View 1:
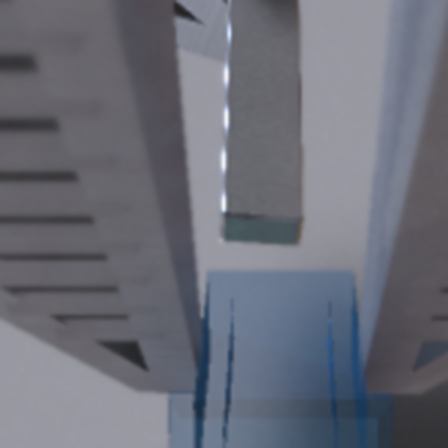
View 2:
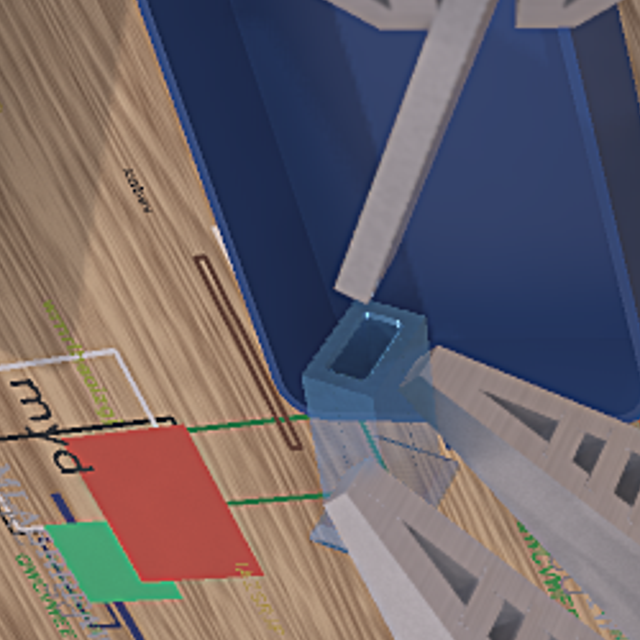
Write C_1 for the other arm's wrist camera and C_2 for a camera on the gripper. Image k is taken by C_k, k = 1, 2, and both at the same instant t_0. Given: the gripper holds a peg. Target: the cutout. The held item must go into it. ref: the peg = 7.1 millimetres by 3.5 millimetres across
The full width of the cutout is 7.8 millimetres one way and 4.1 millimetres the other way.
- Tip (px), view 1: (261, 232)
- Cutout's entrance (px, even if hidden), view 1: (280, 314)
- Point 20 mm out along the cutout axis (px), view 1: (280, 223)
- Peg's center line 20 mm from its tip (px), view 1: (262, 89)
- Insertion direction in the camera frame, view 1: [0.03, 0.46, -0.89]
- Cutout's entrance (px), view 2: (364, 345)
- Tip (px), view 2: (364, 271)
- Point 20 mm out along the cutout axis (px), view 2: (343, 190)
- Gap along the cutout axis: 12 mm
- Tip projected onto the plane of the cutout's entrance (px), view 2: (377, 363)
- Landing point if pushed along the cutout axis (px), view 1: (259, 288)

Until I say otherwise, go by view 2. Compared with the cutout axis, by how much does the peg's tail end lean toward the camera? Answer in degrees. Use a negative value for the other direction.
12.5

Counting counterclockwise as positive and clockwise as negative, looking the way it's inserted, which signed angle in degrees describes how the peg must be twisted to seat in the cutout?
-5.4°

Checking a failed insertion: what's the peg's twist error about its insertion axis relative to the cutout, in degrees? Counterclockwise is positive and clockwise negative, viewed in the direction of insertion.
5.4°

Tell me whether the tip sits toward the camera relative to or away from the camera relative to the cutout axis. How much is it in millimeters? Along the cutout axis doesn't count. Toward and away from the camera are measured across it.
3 mm toward

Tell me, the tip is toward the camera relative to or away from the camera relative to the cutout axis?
Toward

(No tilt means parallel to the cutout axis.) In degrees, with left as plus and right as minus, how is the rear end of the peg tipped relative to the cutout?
-17.7°

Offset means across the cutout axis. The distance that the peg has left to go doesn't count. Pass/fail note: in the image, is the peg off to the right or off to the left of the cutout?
Off to the right

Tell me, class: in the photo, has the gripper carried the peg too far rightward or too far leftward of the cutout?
It has carried it too far rightward.
